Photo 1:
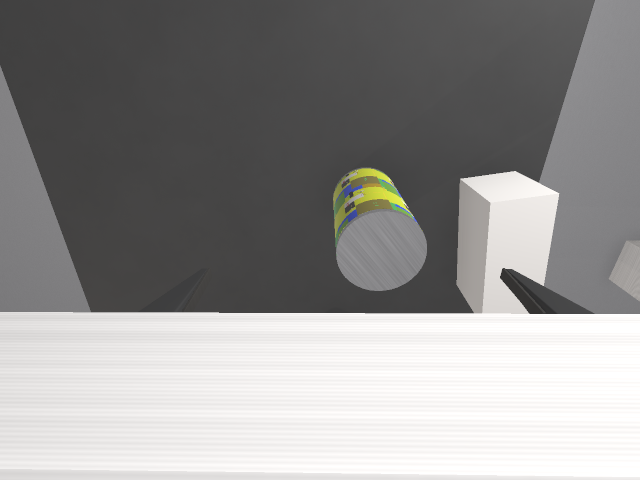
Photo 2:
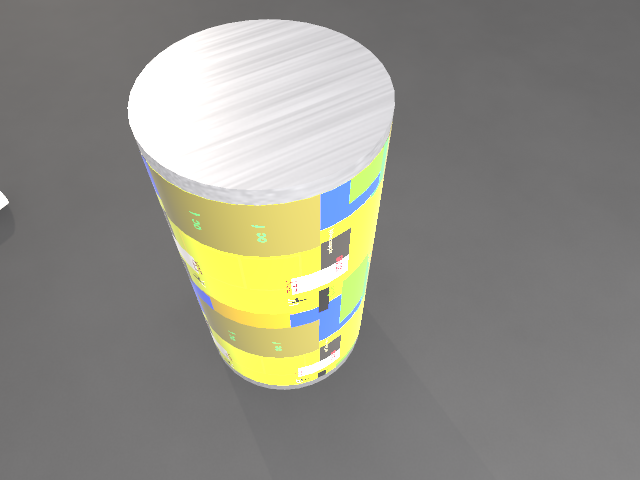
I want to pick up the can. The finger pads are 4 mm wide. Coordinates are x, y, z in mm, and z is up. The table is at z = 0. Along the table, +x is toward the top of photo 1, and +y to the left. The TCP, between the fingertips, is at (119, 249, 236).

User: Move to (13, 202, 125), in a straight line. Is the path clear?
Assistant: Yes.

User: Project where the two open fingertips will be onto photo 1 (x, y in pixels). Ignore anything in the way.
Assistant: (332, 312) and (461, 313)

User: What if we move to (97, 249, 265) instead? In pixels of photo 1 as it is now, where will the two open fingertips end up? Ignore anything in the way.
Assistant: (193, 383) and (527, 386)

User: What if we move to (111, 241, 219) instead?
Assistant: (245, 266) and (495, 267)

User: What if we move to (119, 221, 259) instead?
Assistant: (281, 314) and (635, 315)

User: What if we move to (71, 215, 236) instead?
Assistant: (308, 371) and (555, 373)
